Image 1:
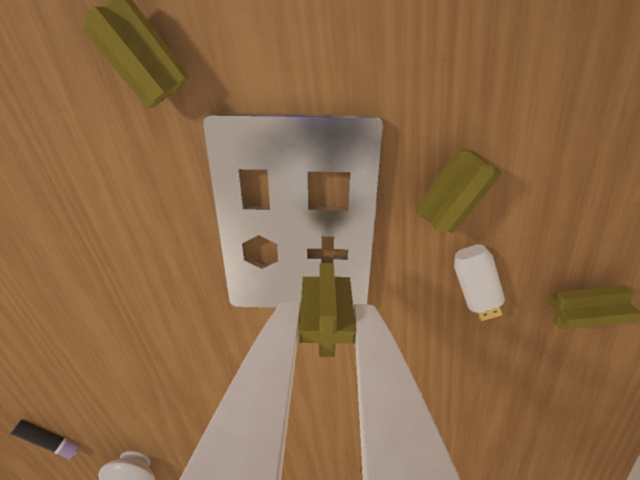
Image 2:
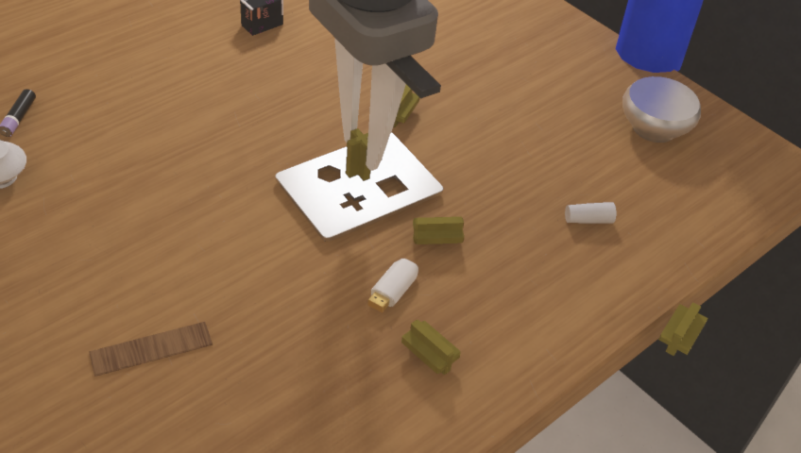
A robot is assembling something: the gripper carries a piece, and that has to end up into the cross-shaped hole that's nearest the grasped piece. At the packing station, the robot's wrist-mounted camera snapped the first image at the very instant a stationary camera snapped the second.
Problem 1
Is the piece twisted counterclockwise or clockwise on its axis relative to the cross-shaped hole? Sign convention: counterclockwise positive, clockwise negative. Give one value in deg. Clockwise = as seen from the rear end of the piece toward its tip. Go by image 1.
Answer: -1

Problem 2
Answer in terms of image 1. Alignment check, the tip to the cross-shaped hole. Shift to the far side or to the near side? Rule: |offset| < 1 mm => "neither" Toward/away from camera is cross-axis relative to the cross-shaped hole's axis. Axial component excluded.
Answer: Far side

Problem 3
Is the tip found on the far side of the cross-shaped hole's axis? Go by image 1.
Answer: No

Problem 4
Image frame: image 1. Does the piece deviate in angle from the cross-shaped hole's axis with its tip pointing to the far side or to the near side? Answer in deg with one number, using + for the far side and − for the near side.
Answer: -1

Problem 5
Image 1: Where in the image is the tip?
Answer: (326, 280)

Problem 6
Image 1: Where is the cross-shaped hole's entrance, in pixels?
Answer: (327, 254)

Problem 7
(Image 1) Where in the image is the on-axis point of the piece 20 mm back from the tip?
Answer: (327, 313)

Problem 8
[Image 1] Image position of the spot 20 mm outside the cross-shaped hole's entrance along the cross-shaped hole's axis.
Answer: (326, 279)

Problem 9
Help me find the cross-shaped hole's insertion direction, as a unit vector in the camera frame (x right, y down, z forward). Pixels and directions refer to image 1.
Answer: [0.04, -0.51, 0.86]

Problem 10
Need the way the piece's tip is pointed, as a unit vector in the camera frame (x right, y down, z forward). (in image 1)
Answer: [0.00, -0.52, 0.85]

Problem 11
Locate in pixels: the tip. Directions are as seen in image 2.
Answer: (359, 172)

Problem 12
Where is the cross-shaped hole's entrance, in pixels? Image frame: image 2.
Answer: (353, 201)

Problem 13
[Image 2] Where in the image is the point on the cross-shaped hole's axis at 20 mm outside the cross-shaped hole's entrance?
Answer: (354, 180)

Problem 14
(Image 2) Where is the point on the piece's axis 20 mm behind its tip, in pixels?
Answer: (361, 151)

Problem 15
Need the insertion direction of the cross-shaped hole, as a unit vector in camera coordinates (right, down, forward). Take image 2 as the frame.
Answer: [-0.08, 0.69, 0.72]

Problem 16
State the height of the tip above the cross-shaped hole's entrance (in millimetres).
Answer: 25.8 mm

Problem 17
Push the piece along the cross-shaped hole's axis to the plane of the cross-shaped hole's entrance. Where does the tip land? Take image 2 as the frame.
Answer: (357, 199)

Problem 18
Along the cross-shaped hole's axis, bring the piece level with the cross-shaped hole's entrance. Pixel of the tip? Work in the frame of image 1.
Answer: (327, 247)
